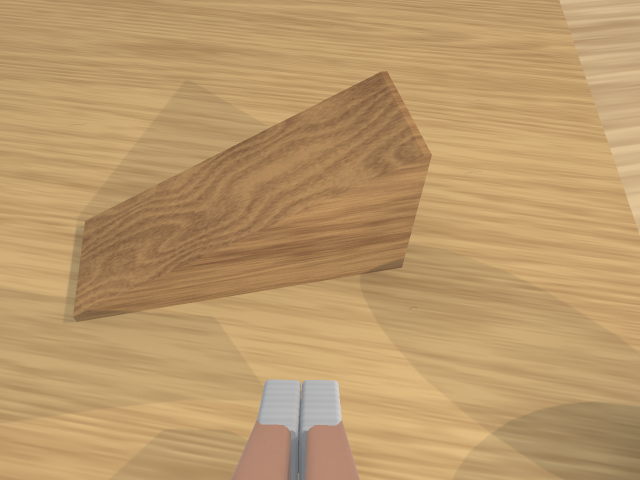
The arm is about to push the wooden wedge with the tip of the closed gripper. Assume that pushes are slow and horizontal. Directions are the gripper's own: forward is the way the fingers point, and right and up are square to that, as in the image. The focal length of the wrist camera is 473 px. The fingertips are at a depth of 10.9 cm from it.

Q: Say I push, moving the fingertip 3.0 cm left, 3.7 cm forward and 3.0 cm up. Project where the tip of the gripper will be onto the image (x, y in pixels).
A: (204, 243)

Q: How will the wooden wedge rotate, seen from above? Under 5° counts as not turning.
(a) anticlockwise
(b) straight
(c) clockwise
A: c

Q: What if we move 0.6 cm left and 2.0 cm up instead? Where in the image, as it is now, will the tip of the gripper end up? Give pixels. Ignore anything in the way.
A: (276, 326)

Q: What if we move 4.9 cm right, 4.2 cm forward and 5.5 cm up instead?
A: (474, 163)

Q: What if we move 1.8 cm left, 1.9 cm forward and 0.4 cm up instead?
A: (237, 354)

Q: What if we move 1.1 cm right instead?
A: (351, 409)

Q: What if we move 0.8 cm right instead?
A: (335, 409)
